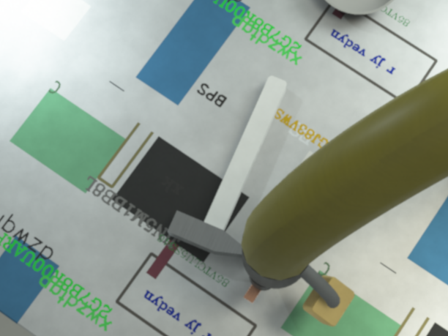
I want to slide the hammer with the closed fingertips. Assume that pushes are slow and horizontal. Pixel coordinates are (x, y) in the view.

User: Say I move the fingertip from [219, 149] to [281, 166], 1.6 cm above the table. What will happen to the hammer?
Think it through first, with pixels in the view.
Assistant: In the view, it goes mostly right.
The center of mass is at [210, 227].
The push's line passes above the center of mass.
Pushing right, above the center of mass, turns it clockwise.
Answer: It slides, and turns clockwise by about 30° (seen from above).
